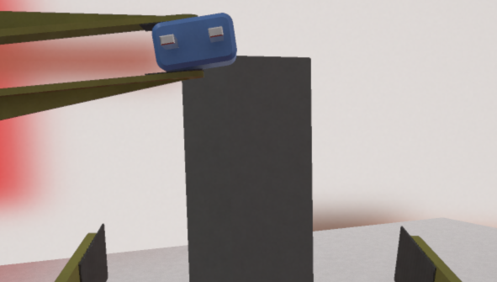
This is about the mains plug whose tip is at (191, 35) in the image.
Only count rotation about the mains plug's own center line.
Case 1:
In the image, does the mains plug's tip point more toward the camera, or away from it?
toward

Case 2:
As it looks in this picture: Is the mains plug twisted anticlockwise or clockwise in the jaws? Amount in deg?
4 degrees anticlockwise
